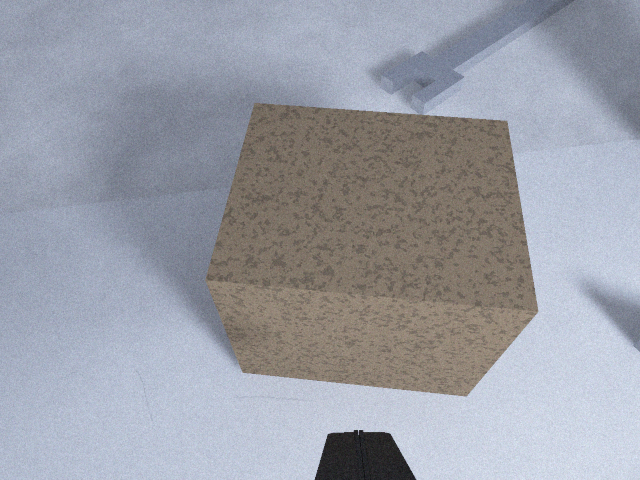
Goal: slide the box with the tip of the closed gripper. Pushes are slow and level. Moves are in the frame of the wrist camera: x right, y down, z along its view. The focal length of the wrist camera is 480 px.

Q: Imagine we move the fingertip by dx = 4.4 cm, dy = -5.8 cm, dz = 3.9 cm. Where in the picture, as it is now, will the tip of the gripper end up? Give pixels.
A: (476, 226)

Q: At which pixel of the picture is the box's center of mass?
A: (365, 256)

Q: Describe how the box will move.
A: It slides, and turns counterclockwise by about 30° (seen from above).
